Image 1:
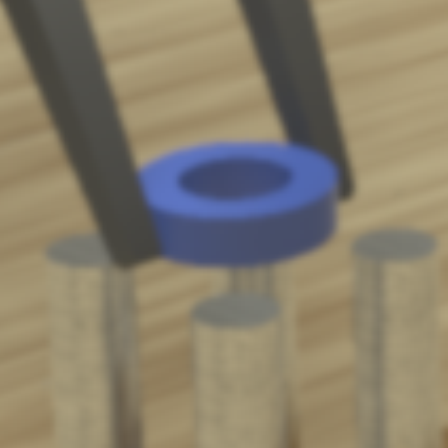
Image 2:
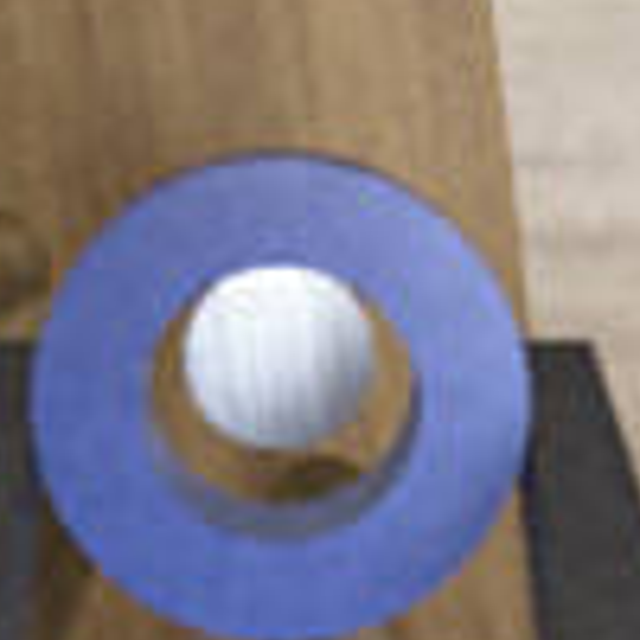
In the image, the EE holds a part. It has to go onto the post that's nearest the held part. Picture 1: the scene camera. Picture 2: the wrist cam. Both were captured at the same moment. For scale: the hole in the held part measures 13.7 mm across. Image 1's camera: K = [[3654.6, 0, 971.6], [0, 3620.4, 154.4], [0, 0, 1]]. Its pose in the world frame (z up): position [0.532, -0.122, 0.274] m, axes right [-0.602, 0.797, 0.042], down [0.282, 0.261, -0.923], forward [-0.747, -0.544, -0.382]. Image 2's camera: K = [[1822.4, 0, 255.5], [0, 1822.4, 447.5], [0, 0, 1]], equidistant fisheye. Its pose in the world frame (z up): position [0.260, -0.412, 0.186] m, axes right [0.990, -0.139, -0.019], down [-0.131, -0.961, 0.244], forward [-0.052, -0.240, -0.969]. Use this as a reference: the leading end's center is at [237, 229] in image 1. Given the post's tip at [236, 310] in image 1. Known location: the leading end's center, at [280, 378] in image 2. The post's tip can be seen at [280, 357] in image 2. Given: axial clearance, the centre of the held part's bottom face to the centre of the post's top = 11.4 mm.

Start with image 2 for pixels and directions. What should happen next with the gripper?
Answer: Move the part 1.2 mm down in the image. Then guide it straight on.
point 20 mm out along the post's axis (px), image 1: [230, 161]
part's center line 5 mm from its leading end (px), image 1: [235, 192]
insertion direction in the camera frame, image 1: [-0.04, 0.92, 0.38]
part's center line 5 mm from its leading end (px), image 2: [280, 400]
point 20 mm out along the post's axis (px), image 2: [277, 439]
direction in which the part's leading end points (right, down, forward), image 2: [0.01, -0.26, 0.97]
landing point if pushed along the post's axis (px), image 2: [281, 337]
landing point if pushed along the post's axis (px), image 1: [241, 313]
